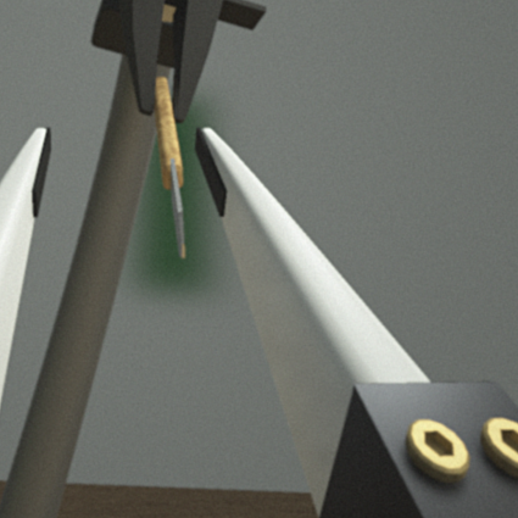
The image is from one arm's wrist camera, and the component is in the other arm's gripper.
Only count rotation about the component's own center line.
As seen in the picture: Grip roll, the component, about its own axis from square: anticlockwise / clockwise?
anticlockwise

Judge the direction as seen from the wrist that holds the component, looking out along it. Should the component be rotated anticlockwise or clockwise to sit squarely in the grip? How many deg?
22.0 deg anticlockwise

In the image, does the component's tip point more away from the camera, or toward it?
toward

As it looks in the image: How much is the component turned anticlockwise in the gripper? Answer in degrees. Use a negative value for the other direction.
22.0

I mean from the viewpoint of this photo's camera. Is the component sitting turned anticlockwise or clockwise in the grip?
anticlockwise
